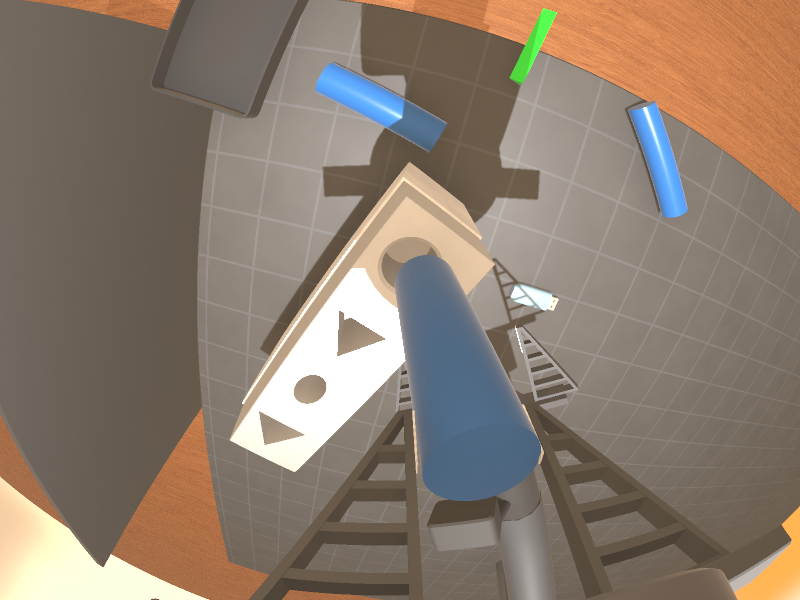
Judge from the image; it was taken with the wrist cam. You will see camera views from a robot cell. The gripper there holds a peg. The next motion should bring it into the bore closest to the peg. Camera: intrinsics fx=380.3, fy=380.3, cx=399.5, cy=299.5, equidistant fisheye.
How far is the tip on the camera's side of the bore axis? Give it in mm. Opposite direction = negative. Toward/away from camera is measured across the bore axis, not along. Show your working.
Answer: Tip at [425, 284], bore at [410, 268]
Gap along the axis ≈ 14.8 mm
Pushed straight in, it lands at [423, 271]
Its miss has a component of 5.5 px farther from the camera
Scale that way ≈ 1.75 px/mm
Offset = 5.5 / 1.75 = 3.1 mm
Answer: -3.1
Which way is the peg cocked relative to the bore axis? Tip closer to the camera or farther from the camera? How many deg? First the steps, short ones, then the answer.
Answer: Tip at [425, 284]
50 mm back along its center line: [442, 337]
If it were straight, that would be at [435, 342]
The difference has a component of 3.6 px closer to the camera
At about 2.19 px/mm, that's 3.6 / 2.19 = 1.6 mm
Its rear end leans asin(1.6 / 50) = 2° that way, so its tip points farther from the camera
Answer: farther, 2°
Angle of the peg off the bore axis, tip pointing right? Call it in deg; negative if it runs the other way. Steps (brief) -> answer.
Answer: Tip at [425, 284]
50 mm back along its center line: [442, 337]
If it were straight, that would be at [435, 342]
The difference has a component of 7.7 px right
At about 2.68 px/mm, that's 7.7 / 2.68 = 2.9 mm
Its rear end leans asin(2.9 / 50) = 3° that way, so its tip points left
Answer: -3
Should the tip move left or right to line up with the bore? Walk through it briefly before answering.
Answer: Tip at [425, 284], bore at [410, 268]
Gap along the axis ≈ 14.8 mm
Pushed straight in, it lands at [423, 271]
Its miss has a component of 11.6 px right
Scale that way ≈ 1.92 px/mm
Offset = 11.6 / 1.92 = 6.0 mm
Answer: left
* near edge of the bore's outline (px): [406, 240]
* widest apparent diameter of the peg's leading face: 61 px
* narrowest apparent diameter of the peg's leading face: 56 px
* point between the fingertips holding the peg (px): [468, 413]
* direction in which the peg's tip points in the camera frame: [-0.07, -0.44, 0.90]
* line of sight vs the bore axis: 24°
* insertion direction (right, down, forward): [-0.02, -0.47, 0.88]
